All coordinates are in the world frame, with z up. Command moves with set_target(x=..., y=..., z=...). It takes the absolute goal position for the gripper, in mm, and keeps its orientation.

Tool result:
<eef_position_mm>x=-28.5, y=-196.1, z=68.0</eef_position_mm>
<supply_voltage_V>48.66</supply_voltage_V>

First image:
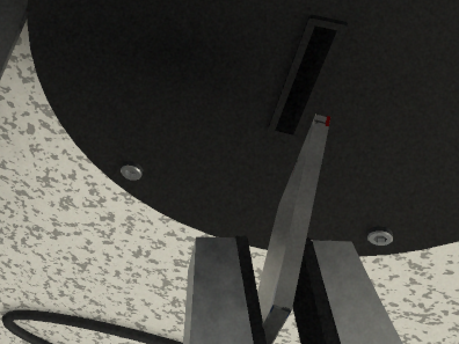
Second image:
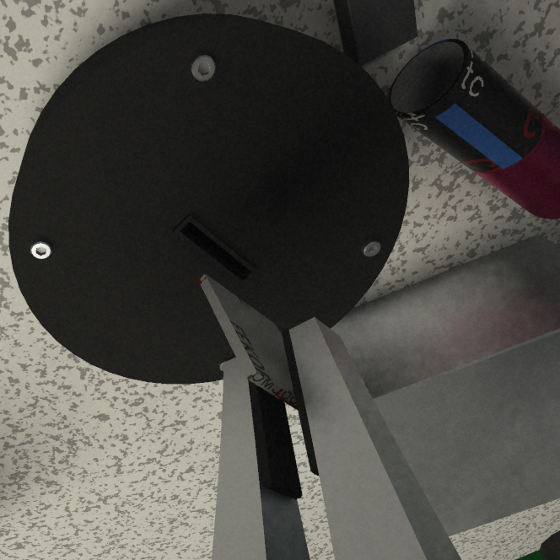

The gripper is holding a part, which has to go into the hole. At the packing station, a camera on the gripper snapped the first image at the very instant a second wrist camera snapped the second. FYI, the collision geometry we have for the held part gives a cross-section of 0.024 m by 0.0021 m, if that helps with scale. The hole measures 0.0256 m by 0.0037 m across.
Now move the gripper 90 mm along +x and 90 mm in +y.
set_target(x=61.5, y=-106.1, z=68.0)

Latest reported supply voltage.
48.66 V
